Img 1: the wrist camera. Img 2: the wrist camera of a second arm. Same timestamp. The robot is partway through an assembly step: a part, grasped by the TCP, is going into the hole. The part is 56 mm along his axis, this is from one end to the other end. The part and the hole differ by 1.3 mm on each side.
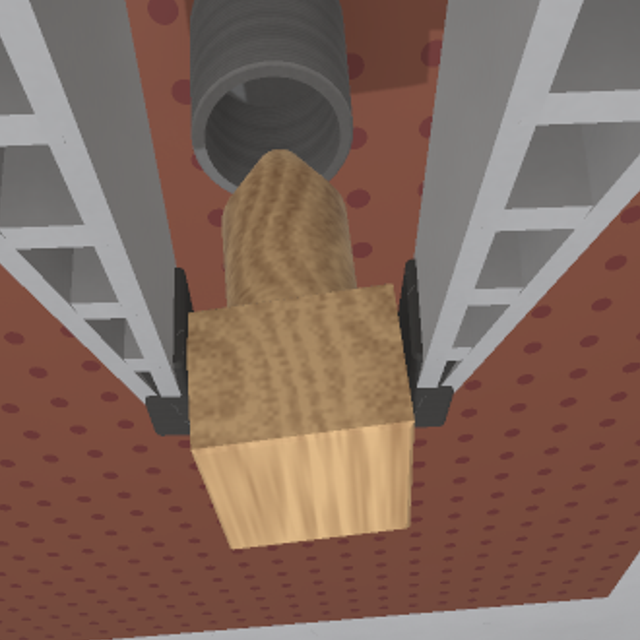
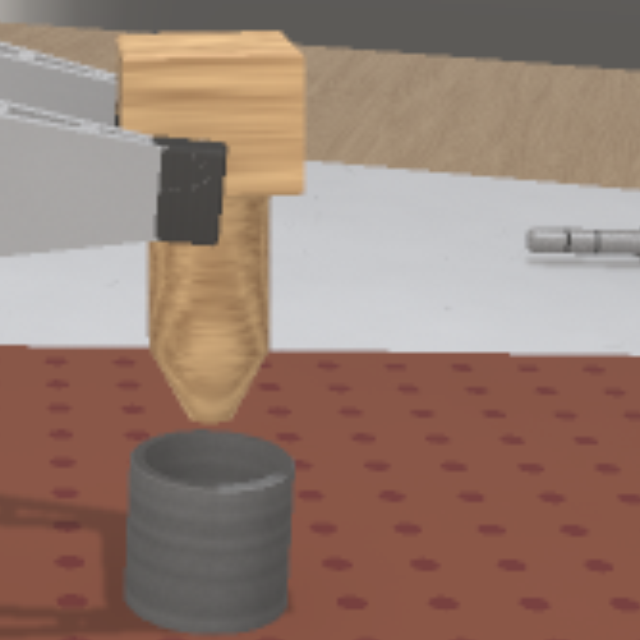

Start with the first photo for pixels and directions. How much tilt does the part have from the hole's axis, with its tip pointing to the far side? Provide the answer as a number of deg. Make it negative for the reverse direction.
+3
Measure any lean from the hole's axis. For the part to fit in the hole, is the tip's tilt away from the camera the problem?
Yes
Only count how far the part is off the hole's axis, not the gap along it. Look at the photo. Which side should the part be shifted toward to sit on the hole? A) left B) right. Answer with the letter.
A
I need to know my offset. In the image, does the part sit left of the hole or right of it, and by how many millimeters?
Right of it, 0.7 mm
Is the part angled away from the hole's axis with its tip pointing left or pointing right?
left
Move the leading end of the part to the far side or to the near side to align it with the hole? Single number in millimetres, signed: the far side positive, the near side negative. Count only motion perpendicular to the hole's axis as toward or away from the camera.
+0.5
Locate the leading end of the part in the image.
(279, 169)
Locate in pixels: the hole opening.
(272, 140)
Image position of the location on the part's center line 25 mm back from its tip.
(292, 301)
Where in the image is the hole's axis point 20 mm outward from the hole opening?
(278, 246)
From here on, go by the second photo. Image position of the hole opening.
(212, 458)
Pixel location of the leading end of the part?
(210, 416)
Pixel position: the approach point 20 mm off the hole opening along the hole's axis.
(218, 329)
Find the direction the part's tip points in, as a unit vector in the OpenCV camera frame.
[0.02, 0.98, 0.19]
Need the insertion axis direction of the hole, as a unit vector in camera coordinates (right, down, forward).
[-0.04, 0.97, 0.22]
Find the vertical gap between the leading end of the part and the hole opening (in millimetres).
6.3
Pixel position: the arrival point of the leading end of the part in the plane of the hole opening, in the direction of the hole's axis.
(208, 456)
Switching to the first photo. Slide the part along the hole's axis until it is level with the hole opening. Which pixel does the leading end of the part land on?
(277, 136)
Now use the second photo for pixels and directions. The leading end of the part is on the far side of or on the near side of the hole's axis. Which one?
far side
